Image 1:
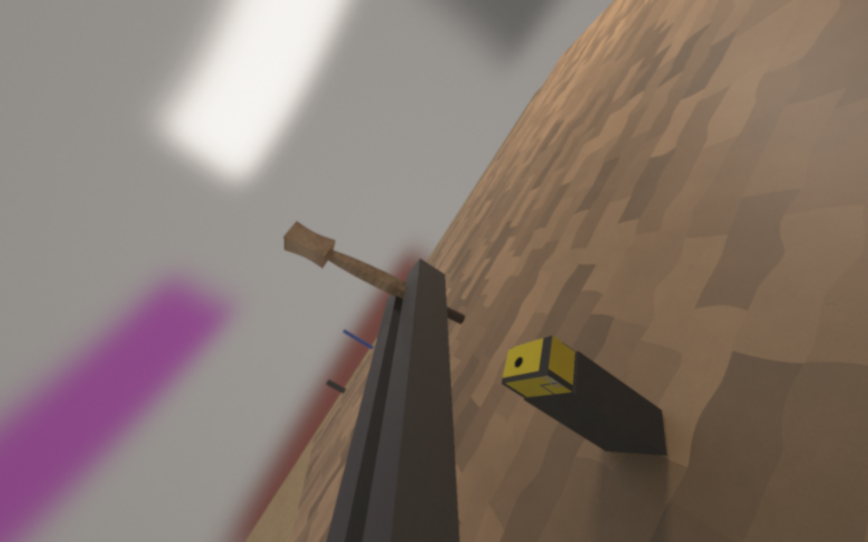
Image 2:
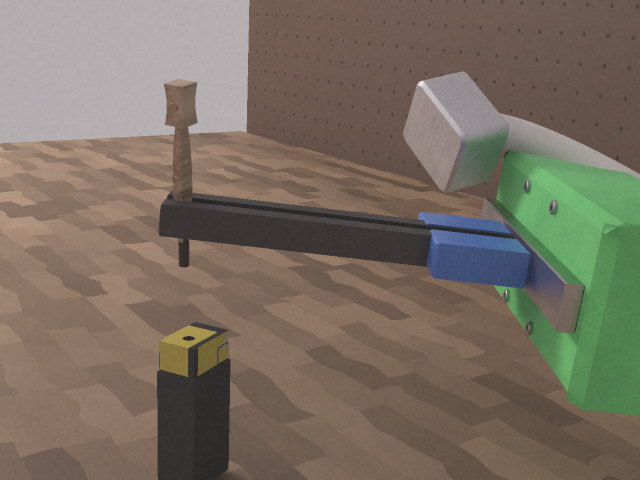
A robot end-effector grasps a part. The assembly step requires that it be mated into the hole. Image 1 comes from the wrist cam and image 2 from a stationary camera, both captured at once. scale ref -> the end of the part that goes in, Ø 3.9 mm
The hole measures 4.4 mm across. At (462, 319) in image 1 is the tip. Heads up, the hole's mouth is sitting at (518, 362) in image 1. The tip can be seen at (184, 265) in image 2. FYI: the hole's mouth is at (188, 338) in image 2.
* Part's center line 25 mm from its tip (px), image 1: (401, 289)
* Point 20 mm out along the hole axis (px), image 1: (477, 335)
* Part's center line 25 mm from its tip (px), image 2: (182, 200)
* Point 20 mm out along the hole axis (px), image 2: (188, 286)
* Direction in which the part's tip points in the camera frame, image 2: [-0.05, 0.92, 0.40]
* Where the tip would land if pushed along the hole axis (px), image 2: (184, 337)
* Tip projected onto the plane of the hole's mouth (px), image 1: (519, 357)

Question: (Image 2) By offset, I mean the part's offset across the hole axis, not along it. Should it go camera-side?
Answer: Yes.

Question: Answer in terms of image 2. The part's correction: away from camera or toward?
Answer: Toward the camera.

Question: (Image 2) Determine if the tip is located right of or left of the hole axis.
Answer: Left

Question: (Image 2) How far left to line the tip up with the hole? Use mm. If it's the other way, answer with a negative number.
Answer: -1.7

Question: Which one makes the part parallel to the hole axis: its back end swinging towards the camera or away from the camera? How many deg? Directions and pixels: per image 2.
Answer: 8.3° away

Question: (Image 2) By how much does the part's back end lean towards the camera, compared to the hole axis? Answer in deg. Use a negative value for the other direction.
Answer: 8.3

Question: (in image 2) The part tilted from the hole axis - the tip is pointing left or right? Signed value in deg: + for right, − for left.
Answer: 1.1

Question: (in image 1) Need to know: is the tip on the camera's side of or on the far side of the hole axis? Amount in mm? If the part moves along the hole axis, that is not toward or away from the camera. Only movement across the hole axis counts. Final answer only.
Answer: 1.1 mm to the far side

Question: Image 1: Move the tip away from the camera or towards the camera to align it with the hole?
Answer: Towards
